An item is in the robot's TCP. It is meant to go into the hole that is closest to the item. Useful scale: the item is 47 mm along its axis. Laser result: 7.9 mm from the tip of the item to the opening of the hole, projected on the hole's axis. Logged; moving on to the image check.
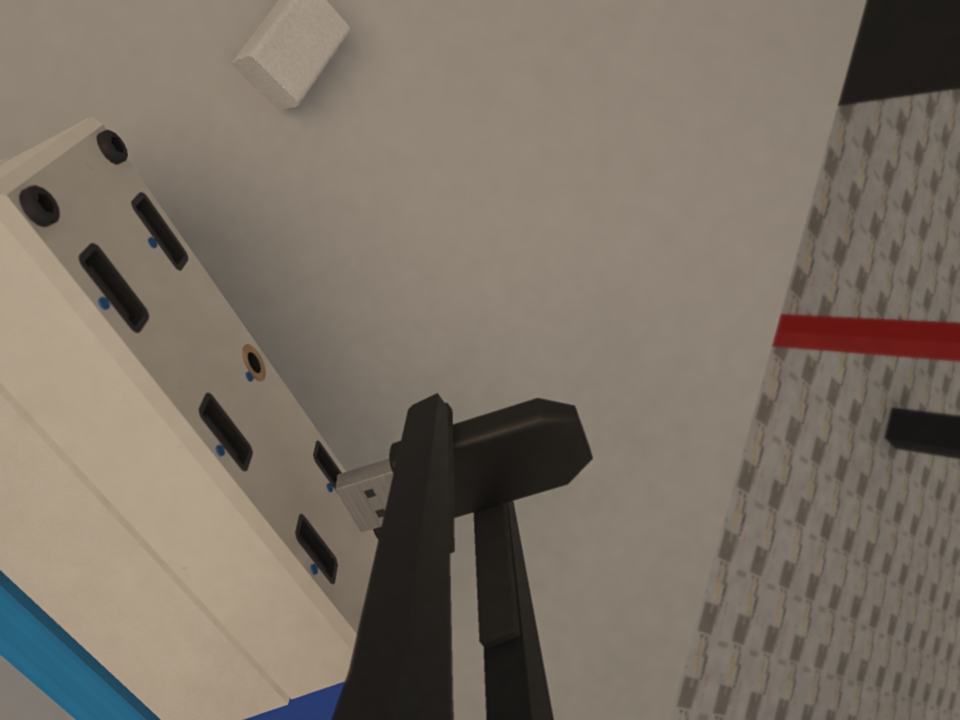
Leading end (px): [349, 503]
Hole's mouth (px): [317, 549]
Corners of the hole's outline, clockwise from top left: [302, 518], [334, 561], [331, 579], [298, 536]
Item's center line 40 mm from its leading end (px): [546, 443]
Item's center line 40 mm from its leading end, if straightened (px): [540, 430]
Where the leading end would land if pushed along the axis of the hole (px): [313, 517]
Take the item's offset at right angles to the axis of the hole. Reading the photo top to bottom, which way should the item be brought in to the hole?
Toward the bottom
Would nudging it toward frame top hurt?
Yes
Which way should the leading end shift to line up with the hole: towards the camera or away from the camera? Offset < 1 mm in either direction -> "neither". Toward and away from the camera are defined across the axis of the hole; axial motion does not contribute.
Towards
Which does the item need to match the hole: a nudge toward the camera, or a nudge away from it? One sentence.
It needs a nudge toward the camera.
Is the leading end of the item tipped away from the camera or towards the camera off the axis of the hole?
Towards
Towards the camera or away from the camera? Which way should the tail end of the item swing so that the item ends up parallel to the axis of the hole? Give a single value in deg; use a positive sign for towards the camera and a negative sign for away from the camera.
3.3
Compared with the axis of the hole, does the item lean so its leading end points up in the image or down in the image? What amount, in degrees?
Up, 3.9 degrees
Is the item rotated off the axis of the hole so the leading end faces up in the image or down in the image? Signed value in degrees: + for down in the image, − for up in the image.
-3.9
